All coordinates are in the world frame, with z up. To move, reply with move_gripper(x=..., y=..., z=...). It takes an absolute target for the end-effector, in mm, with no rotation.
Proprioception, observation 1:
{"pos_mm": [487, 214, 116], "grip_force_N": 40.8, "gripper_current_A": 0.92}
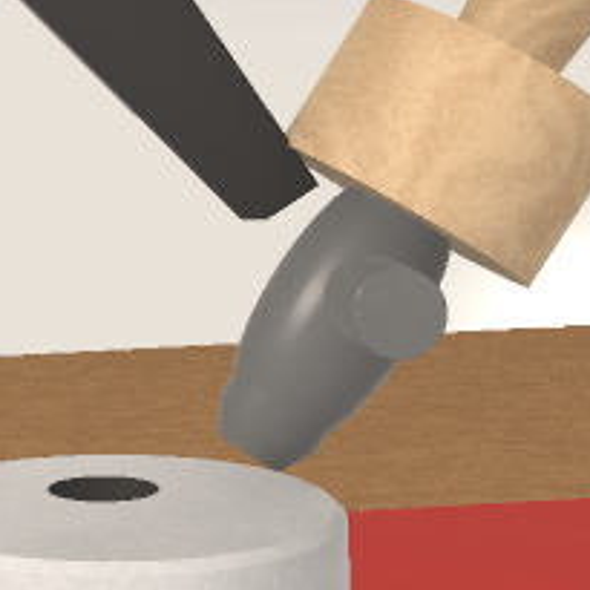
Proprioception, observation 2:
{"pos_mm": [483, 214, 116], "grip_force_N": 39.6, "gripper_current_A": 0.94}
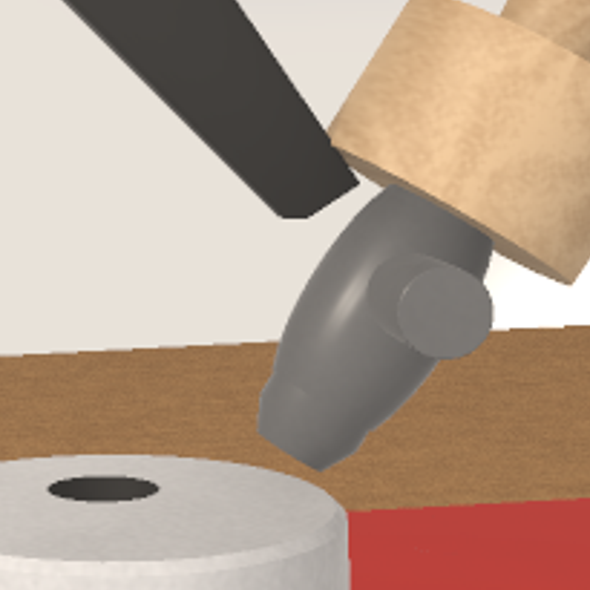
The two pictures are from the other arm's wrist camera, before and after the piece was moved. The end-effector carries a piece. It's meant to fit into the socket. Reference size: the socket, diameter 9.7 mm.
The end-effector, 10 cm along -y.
move_gripper(x=483, y=114, z=116)
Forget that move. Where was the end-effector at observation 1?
[487, 214, 116]
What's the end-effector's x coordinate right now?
483
